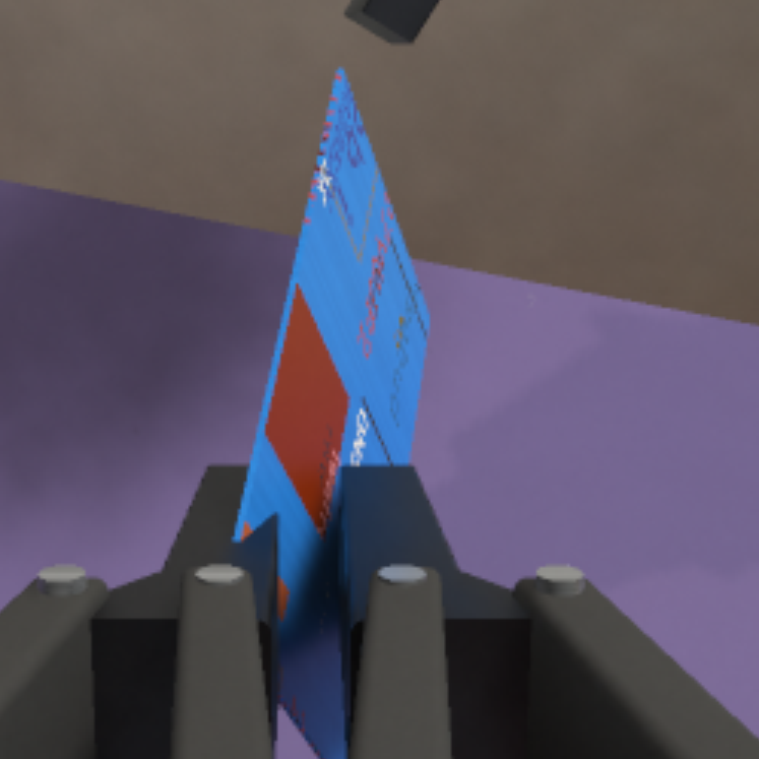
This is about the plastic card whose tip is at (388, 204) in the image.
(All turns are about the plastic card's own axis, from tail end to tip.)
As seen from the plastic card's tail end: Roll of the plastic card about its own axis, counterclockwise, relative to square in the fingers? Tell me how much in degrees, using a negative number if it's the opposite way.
17
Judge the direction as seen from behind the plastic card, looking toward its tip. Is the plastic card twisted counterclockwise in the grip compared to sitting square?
Yes
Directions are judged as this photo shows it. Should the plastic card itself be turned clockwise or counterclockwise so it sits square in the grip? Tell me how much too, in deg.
Clockwise, 17 degrees
